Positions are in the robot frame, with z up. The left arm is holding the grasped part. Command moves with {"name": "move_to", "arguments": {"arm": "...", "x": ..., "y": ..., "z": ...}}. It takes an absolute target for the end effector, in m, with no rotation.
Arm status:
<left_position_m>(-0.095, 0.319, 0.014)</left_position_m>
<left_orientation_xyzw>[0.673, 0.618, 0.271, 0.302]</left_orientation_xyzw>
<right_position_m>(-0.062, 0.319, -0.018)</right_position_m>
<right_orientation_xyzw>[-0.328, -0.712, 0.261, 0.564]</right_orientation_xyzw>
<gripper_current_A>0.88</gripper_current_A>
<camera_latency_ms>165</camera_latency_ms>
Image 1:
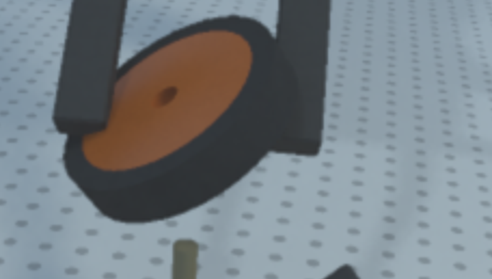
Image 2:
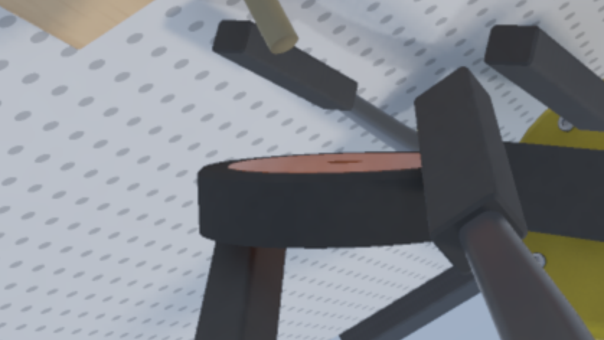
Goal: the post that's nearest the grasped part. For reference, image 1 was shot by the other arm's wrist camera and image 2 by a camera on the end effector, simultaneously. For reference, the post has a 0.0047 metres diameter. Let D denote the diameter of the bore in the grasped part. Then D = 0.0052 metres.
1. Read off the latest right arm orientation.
[-0.328, -0.712, 0.261, 0.564]
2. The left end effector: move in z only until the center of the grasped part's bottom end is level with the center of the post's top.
{"name": "move_to", "arguments": {"arm": "left", "x": -0.095, "y": 0.319, "z": -0.007}}
